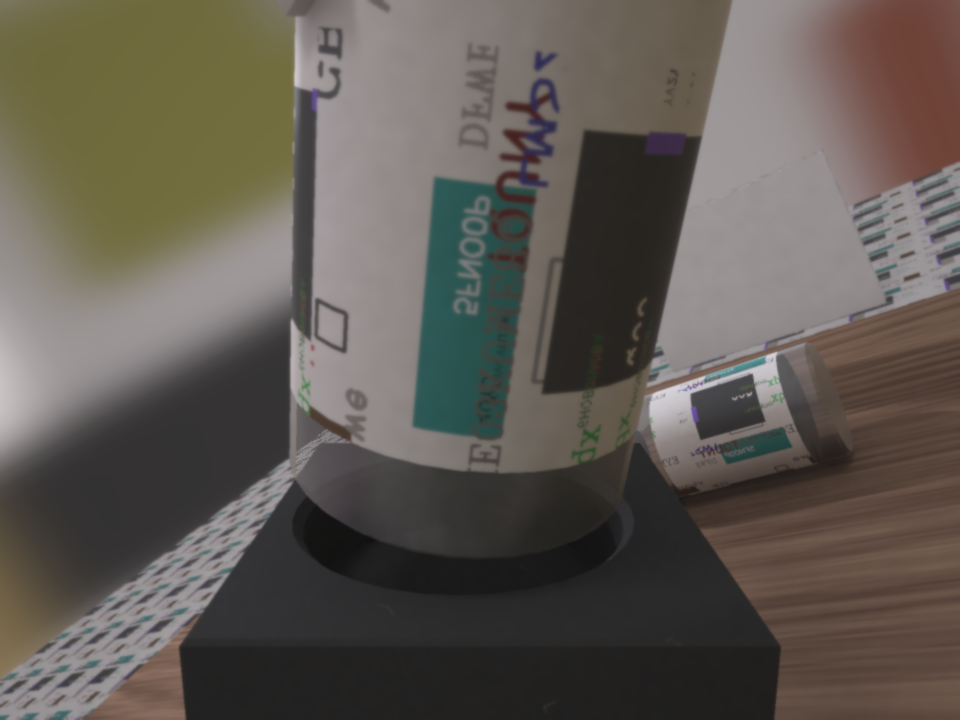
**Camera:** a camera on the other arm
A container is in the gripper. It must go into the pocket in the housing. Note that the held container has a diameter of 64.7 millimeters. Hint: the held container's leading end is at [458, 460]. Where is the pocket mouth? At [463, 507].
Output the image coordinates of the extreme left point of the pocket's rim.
[306, 509]
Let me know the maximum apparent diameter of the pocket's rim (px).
320
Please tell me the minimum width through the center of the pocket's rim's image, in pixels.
133
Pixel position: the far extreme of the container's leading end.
[461, 395]
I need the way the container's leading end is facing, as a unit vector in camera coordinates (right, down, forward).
[-0.11, 0.92, 0.38]
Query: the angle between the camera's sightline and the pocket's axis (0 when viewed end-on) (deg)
67
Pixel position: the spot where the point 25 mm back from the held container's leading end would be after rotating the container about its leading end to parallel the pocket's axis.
[457, 335]
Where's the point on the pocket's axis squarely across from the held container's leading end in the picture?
[463, 447]
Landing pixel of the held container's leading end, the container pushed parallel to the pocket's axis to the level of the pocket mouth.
[458, 522]
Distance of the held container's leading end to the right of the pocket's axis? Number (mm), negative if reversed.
-1.1
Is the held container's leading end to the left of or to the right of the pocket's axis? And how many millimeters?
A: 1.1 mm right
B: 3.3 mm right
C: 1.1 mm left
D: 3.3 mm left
C
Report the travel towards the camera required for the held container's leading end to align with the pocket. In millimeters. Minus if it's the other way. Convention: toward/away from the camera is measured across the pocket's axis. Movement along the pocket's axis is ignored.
-7.5
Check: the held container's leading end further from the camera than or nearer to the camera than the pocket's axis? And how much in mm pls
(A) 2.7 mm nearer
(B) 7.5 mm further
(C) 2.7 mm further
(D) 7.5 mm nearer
D
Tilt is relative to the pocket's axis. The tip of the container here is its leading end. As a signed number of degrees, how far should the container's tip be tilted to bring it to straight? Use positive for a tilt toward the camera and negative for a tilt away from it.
+11°
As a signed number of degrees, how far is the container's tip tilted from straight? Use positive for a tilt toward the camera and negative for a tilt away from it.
-11°
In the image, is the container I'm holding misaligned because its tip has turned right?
No
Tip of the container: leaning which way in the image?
Left
